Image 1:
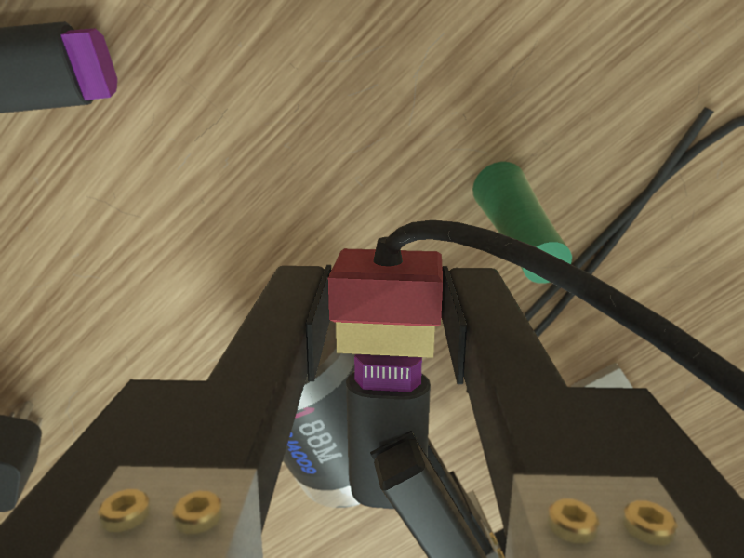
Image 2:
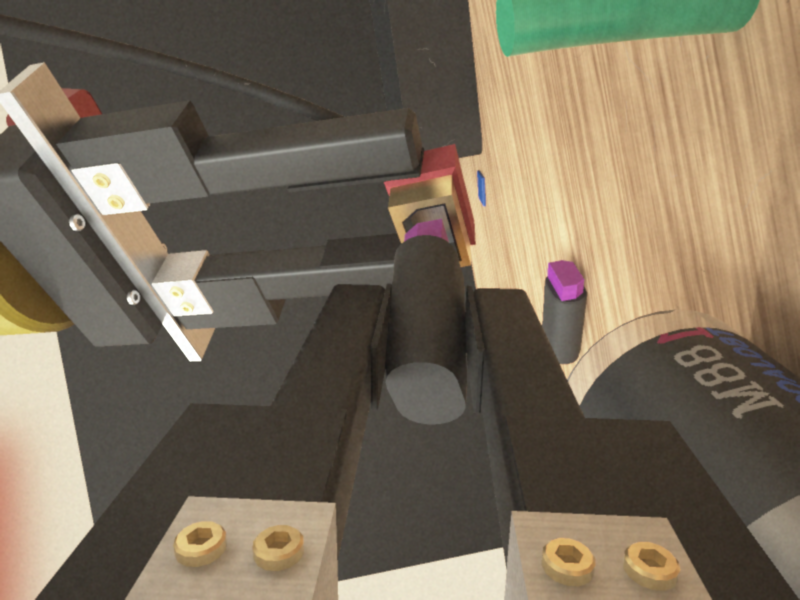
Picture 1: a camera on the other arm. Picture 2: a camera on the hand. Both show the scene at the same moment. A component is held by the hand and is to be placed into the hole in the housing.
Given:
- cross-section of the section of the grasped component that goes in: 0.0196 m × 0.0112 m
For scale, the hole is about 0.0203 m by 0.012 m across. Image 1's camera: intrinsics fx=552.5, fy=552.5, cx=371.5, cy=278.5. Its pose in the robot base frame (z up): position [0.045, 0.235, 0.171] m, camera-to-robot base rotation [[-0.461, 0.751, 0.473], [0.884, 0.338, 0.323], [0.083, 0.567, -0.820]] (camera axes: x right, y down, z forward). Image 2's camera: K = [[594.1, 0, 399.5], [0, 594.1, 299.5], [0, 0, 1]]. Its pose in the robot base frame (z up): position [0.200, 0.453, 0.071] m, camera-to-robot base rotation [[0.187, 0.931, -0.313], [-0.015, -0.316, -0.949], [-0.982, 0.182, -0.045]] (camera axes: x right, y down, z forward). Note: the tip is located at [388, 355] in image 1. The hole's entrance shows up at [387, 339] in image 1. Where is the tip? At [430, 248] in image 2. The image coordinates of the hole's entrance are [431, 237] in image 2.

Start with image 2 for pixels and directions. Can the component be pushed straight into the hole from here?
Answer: Yes. It's lined up and straight, so push it straight in.
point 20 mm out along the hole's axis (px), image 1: [386, 398]
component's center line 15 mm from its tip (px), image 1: [387, 399]
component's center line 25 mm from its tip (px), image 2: [428, 313]
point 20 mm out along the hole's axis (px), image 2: [429, 285]
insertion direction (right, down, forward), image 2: [0.05, -0.71, 0.70]
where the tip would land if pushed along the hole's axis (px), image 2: [430, 236]
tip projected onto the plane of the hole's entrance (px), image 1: [388, 339]
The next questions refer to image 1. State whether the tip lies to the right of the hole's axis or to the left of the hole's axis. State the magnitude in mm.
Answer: 0.3 mm right
